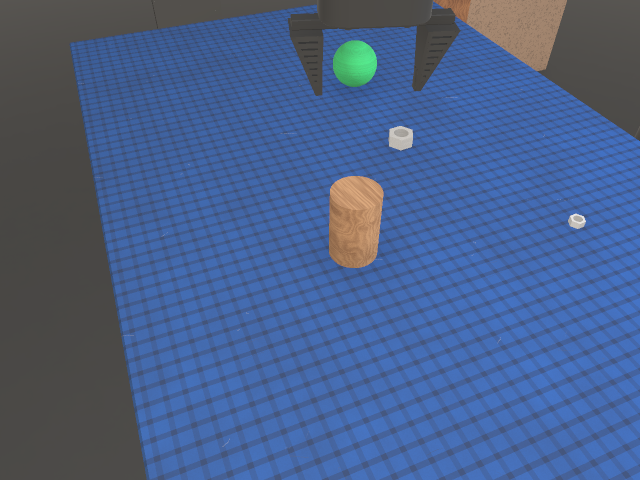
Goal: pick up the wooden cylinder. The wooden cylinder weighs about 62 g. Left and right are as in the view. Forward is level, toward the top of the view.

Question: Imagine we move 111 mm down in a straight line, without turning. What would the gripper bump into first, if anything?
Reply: Nothing
